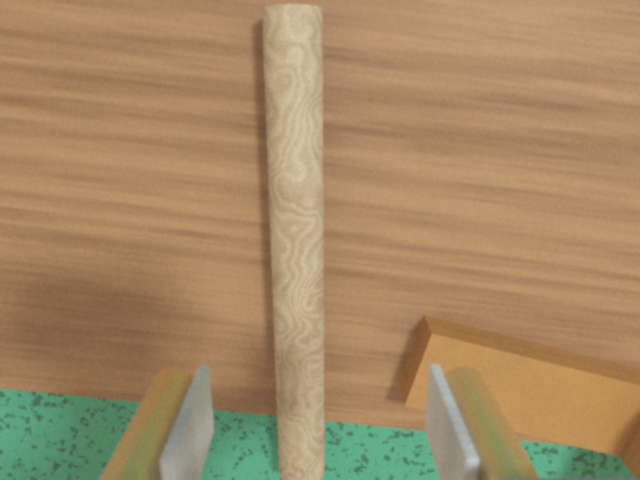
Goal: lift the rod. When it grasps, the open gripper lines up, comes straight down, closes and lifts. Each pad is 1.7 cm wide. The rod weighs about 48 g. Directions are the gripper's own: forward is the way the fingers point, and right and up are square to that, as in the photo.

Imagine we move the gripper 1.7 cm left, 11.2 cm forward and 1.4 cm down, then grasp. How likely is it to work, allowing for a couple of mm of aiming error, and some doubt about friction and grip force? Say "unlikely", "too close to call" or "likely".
likely
